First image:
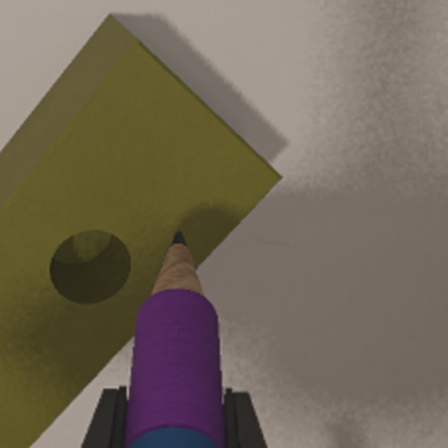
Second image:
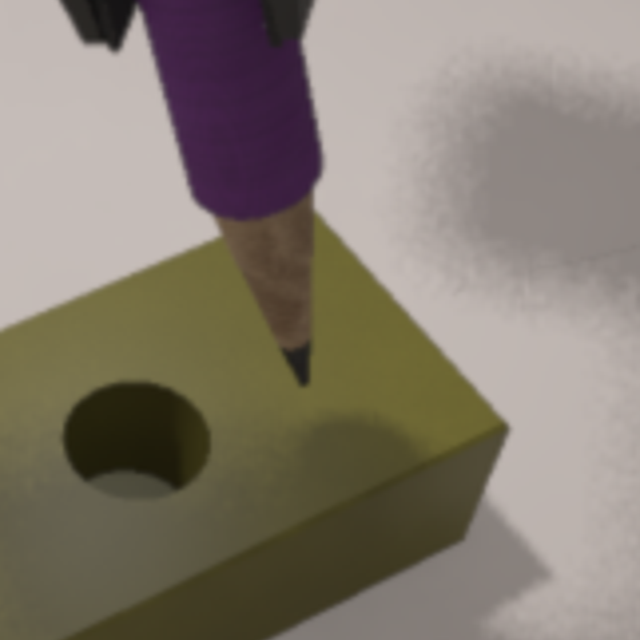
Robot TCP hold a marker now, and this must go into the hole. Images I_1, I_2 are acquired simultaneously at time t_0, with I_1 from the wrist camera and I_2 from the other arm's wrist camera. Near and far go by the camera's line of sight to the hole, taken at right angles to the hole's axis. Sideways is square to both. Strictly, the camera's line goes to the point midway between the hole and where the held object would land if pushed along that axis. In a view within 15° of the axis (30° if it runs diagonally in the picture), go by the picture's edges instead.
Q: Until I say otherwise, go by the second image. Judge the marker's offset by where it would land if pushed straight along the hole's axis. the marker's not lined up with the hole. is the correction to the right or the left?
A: to the left
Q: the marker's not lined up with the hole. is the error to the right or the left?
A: to the right
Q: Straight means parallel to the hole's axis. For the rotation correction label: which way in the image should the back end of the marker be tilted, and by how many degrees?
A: Right, 17°
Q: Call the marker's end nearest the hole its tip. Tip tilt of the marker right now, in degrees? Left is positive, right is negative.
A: -17°
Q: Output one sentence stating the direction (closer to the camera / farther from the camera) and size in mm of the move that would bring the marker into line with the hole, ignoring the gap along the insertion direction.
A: Move it 8.5 mm closer to the camera.
